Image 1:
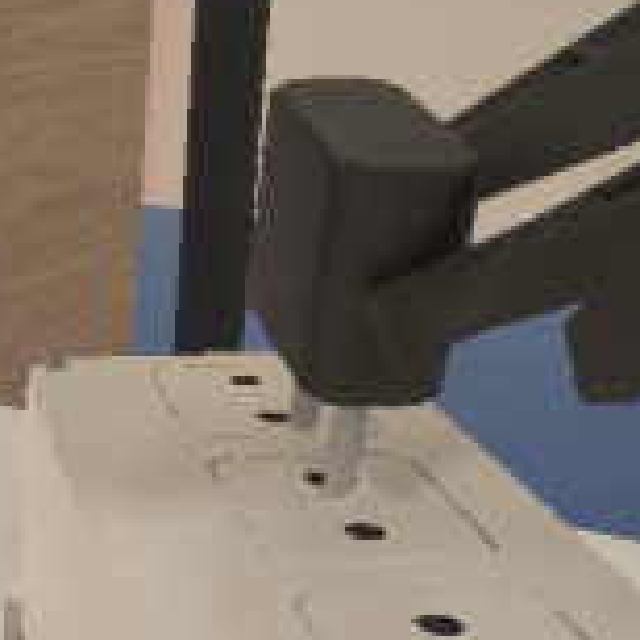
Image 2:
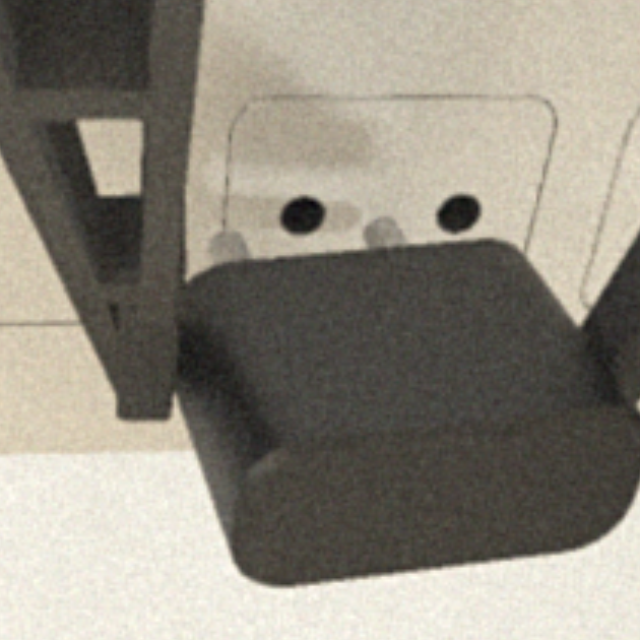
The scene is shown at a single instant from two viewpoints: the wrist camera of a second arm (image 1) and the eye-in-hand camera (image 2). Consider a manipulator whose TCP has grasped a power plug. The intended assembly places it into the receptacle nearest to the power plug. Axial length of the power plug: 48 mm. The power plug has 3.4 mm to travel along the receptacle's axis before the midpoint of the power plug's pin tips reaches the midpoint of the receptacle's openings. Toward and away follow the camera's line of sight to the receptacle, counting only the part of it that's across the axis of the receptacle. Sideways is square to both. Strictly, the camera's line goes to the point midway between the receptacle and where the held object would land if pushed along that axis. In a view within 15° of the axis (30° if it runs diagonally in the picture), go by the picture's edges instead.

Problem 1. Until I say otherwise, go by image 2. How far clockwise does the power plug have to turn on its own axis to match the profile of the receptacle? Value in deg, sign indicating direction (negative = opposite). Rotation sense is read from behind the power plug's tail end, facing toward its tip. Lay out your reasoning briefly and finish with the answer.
Across its tip, its midline runs from [207, 245] to [395, 228]
Matched to the receptacle, that would run from [207, 245] to [395, 228]
So it's rolled about 0°
So: 0
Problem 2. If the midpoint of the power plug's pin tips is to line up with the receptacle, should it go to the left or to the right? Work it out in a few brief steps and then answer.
Tip at [302, 236], receptacle at [380, 215]
Gap along the axis ≈ 3.4 mm
Pushed straight in, it lands at [298, 221]
Its miss has a component of 80.3 px to the left
Scale that way ≈ 8.47 px/mm
Offset = 80.3 / 8.47 = 9.5 mm
So: right
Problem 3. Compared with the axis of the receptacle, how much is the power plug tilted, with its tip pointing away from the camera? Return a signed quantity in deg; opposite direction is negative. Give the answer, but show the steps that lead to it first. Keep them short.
If it were straight, the power plug would be seen about 33° from end-on
It's seen about 36° from end-on
Its tail end leans 36 - 33 = 3° further from the camera, so its tip points nearer to the camera
So: -3
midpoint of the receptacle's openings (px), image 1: [343, 504]
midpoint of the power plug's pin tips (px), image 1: [320, 455]
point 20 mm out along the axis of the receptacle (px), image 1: [359, 364]
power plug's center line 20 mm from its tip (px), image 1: [339, 326]
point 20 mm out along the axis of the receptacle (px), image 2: [414, 308]
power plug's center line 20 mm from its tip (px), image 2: [353, 332]
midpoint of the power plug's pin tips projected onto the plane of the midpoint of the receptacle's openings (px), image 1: [317, 478]
